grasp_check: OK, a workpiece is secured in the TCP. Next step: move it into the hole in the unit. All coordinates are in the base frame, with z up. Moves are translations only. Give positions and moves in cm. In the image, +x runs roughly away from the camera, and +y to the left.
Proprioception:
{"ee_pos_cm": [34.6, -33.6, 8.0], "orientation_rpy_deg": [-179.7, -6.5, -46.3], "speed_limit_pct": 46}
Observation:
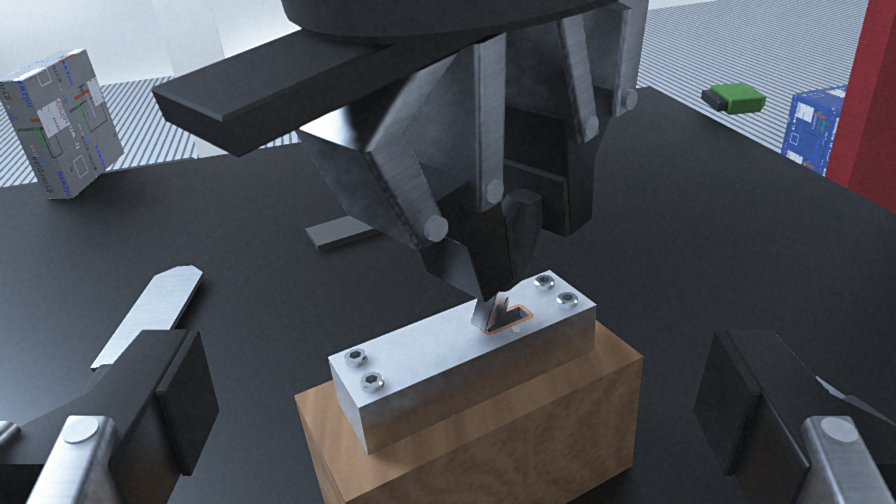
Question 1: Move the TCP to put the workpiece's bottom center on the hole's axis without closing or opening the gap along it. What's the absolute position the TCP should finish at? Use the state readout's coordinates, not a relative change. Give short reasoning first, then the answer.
Now at [34.6, -33.6, 8.0]
Move by [0.2, -0.4, 0.0]
x: 34.6 + 0.2 = 34.8
y: -33.6 - 0.4 = -34.0
z: 8.0 + 0.0 = 8.0
Final answer: [34.8, -34.0, 8.0]

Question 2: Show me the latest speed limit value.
46%
